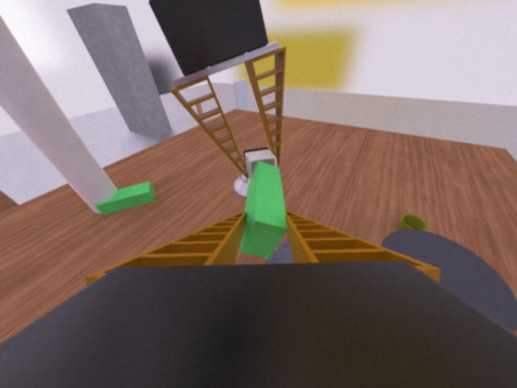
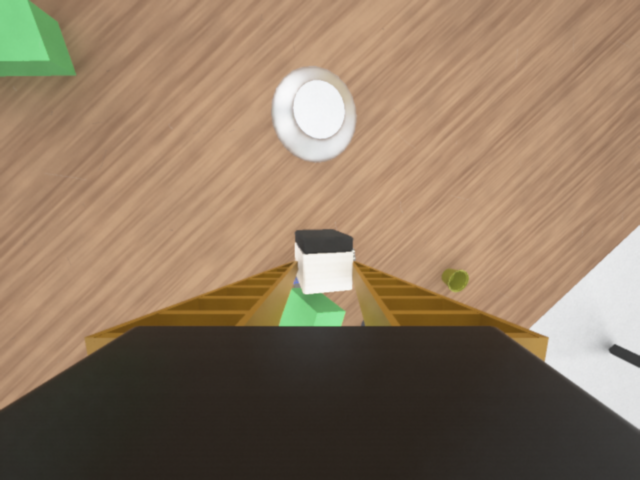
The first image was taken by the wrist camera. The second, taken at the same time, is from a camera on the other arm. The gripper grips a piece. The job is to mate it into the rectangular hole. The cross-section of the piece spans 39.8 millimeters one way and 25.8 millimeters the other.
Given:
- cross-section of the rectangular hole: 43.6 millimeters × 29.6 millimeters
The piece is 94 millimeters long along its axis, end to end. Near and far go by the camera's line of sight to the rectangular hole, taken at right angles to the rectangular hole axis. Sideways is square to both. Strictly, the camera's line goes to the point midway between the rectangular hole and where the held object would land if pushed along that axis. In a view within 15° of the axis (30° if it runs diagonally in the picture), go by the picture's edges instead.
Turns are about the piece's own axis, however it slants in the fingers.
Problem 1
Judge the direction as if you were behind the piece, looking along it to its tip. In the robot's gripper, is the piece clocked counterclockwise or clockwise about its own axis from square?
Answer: Clockwise
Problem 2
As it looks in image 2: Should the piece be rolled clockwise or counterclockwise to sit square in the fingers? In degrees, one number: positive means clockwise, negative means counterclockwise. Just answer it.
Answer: 22
